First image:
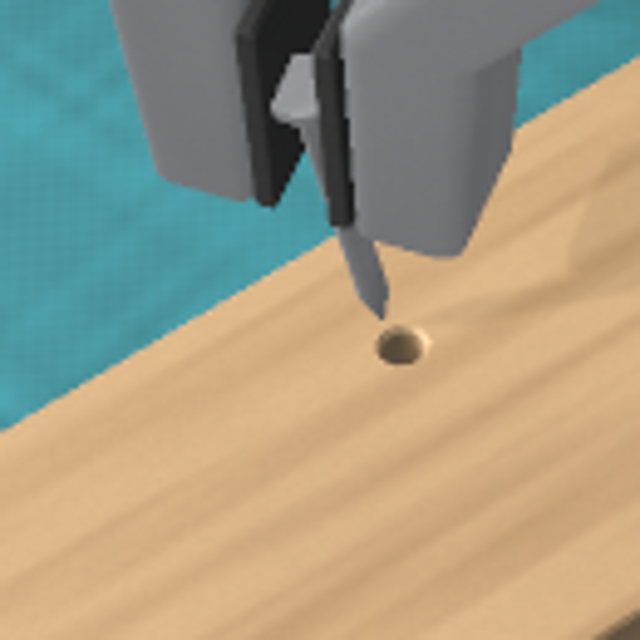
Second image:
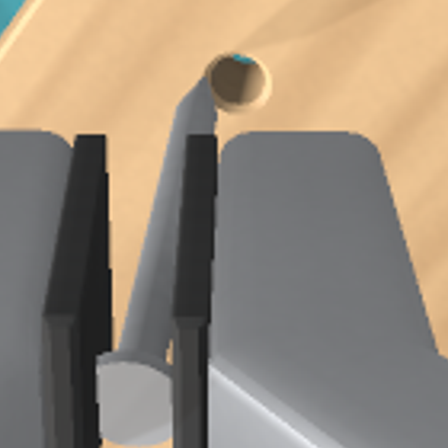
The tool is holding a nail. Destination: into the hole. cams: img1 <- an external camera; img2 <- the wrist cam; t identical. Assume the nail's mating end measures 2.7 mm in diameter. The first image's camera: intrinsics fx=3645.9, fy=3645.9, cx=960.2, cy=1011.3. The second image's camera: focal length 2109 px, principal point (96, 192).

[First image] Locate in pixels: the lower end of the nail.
(382, 318)
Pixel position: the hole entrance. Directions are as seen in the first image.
(402, 345)
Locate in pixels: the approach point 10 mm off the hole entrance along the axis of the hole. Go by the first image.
(385, 264)
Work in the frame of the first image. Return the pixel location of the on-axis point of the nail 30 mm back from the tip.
(306, 94)
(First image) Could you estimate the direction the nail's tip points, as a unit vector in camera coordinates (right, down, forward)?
[0.05, 0.38, 0.92]
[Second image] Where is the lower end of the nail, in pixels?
(204, 79)
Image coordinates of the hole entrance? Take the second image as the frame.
(237, 83)
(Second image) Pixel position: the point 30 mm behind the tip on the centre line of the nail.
(133, 391)
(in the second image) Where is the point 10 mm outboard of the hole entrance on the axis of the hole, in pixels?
(219, 155)
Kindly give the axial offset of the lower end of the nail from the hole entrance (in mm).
2 mm
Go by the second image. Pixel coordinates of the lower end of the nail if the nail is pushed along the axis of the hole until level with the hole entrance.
(207, 67)
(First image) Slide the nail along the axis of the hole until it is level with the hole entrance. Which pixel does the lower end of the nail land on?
(385, 331)
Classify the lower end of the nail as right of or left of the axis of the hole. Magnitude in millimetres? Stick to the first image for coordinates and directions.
left, 1 mm
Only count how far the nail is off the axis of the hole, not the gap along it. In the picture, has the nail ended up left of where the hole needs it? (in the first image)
Yes
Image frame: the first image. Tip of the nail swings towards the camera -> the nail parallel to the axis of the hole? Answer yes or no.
yes
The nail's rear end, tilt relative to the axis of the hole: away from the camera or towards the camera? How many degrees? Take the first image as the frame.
towards, 6.1 degrees
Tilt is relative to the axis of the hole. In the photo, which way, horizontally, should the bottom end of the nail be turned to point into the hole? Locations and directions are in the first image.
Left
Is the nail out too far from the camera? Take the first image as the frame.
Yes
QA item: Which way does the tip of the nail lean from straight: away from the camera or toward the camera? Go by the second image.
The tip leans 7.1° toward the camera.
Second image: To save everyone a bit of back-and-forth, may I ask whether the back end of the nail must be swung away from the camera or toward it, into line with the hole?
Toward
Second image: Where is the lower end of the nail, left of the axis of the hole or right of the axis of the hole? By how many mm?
left, 2 mm
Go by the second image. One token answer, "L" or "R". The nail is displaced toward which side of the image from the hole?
L
